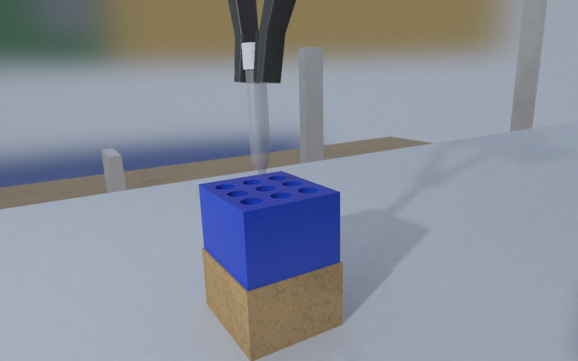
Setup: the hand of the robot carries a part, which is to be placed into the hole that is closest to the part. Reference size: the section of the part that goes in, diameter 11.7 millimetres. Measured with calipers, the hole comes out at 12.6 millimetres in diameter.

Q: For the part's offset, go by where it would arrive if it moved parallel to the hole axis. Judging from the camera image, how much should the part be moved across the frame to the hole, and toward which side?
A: 1.9 mm toward the right
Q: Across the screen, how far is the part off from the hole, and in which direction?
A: 1.9 mm to the left
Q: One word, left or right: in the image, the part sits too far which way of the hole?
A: left
